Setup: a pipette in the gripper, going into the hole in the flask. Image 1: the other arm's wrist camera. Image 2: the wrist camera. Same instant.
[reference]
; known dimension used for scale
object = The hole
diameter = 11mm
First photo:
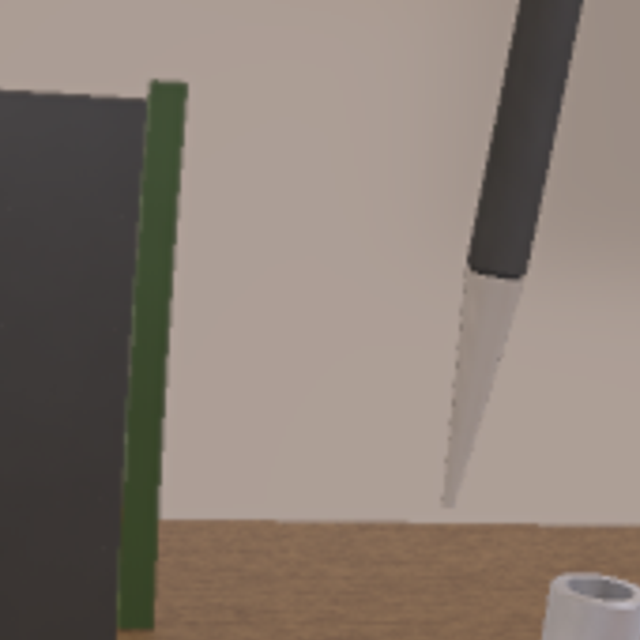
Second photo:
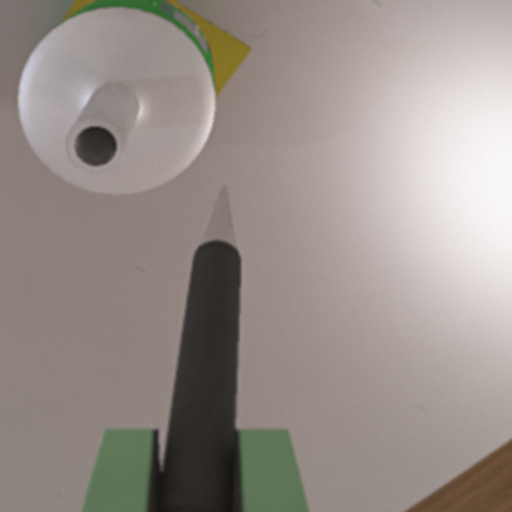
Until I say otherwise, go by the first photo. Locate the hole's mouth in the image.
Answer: (600, 588)
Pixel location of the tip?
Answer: (447, 507)
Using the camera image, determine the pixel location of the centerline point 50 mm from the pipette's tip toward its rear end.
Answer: (507, 215)
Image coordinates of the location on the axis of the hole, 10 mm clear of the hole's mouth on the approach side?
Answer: (610, 527)
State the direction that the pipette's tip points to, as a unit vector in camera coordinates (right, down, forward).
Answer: [-0.20, 0.95, 0.26]
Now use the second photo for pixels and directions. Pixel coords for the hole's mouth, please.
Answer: (95, 146)
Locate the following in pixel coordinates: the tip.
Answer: (223, 188)
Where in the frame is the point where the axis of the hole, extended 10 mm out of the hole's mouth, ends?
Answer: (90, 158)
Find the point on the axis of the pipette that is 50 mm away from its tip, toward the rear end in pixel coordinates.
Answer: (215, 283)
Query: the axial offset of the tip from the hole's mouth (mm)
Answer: 3.5 mm
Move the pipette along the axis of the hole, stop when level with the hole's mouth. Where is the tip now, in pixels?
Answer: (223, 183)
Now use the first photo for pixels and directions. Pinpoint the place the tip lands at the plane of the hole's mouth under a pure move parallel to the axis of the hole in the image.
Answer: (445, 527)
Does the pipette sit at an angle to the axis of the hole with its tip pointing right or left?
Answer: Left
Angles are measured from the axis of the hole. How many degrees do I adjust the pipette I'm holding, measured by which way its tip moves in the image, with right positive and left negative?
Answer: 3.3°
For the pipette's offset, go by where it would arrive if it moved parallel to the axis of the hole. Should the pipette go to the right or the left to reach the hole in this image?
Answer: The right
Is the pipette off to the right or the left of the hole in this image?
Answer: The left
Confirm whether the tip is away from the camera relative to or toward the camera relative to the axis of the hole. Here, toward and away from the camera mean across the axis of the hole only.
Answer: Away
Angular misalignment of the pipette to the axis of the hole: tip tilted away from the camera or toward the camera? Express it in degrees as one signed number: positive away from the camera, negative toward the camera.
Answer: -0.4
